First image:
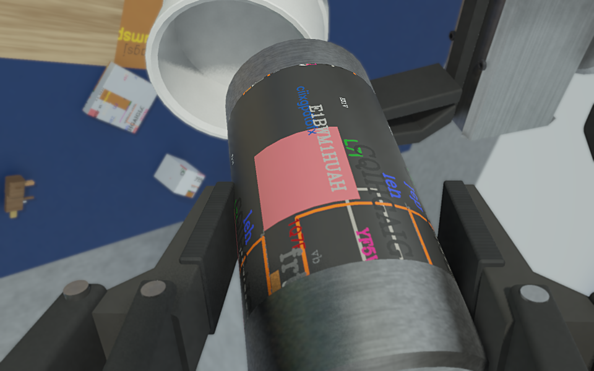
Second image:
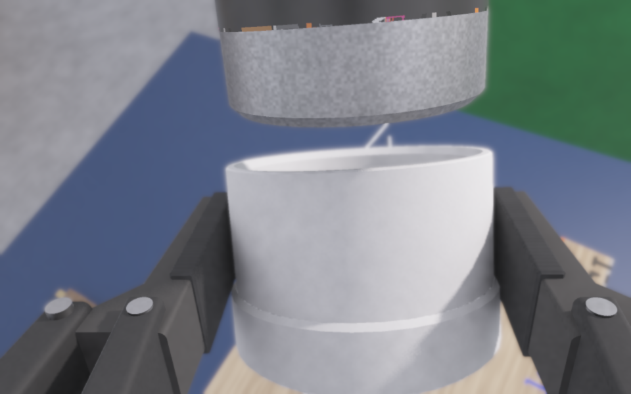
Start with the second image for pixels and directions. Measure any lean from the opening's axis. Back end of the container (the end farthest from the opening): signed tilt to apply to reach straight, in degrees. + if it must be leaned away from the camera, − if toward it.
12°

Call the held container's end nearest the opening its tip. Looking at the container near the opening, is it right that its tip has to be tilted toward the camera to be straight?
Yes

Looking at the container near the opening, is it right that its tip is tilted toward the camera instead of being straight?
No

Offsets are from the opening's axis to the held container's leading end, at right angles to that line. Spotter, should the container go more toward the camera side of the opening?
No

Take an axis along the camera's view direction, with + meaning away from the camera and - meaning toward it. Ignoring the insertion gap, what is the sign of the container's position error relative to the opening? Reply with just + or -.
-
